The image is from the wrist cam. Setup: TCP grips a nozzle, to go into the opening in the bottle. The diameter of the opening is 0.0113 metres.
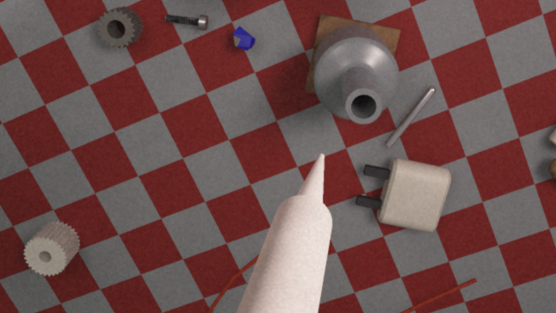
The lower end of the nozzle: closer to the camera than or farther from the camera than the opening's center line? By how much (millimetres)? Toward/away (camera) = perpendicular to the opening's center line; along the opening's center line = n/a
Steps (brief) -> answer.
Tip at (321, 156), opening at (363, 106)
Gap along the axis ≈ 79.0 mm
Pushed straight in, it lands at (321, 93)
Its miss has a component of 19.3 px closer to the camera
Scale that way ≈ 2.15 px/mm
Offset = 19.3 / 2.15 = 9.0 mm
Final answer: closer, 9.0 mm

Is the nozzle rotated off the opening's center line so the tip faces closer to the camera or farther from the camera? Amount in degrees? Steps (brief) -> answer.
If it were straight, the nozzle would be seen about 21° from end-on
It's seen about 20° from end-on
Its tail end leans 21 - 20 = 1° closer to the camera, so its tip points farther from the camera
Final answer: farther, 1°

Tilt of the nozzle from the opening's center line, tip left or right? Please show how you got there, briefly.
Tip at (321, 156)
50 mm back along its center line: (301, 227)
If it were straight, that would be at (322, 232)
The difference has a component of 19.5 px left
At about 4.25 px/mm, that's 19.5 / 4.25 = 4.6 mm
Its tail end leans asin(4.6 / 50) = 5° that way, so its tip points right
Final answer: right

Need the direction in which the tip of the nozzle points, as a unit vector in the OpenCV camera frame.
[0.17, -0.29, 0.94]

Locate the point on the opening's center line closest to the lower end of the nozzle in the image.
(381, 174)
